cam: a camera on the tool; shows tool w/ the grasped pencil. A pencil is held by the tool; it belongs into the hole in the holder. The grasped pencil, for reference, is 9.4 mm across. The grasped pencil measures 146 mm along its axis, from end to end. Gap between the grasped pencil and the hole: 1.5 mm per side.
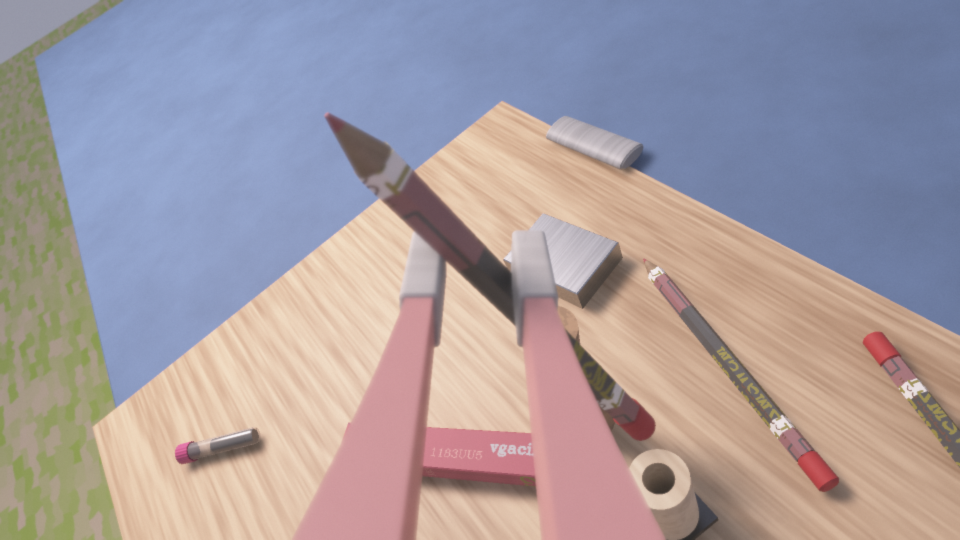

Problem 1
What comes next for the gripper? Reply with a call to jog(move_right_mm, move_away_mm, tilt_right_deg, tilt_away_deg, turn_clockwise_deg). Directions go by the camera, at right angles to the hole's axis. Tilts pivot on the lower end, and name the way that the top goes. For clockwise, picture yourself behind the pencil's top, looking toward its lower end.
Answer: jog(-0.7, 2.7, 13, -1, 0)
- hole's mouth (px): (658, 478)
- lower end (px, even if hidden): (642, 427)
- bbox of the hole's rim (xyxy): [641, 462, 675, 494]
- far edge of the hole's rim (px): (653, 463)
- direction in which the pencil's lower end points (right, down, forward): [0.54, 0.52, 0.66]
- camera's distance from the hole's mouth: 26.5 cm
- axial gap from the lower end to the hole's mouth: 52 mm
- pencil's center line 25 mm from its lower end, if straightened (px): (630, 391)
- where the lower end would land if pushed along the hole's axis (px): (662, 484)
